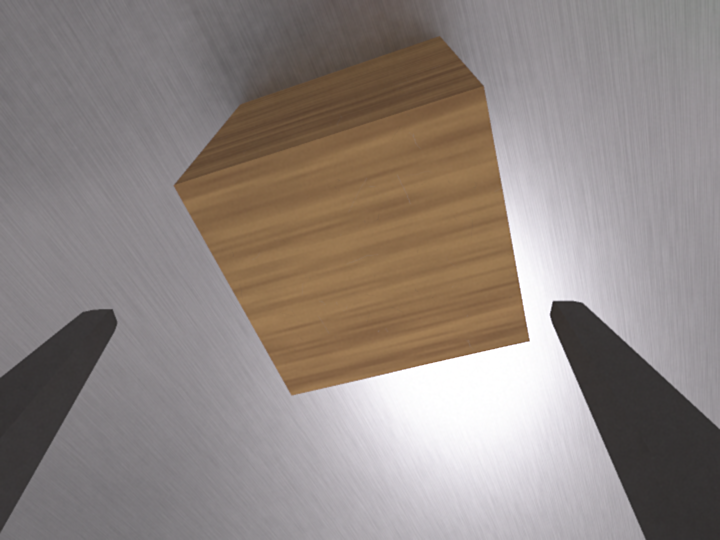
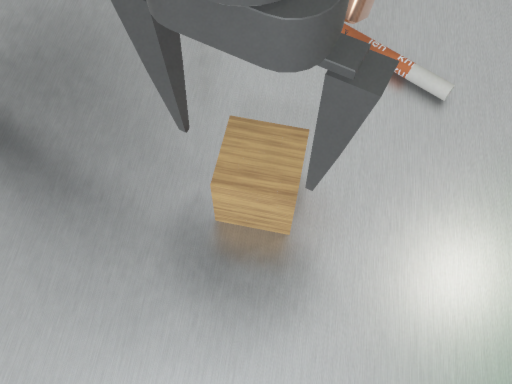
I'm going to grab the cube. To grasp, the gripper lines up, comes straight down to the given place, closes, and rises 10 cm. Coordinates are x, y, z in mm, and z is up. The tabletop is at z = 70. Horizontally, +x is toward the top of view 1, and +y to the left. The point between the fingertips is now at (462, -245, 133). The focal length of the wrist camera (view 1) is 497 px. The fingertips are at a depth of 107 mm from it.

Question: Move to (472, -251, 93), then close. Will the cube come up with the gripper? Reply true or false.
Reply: true
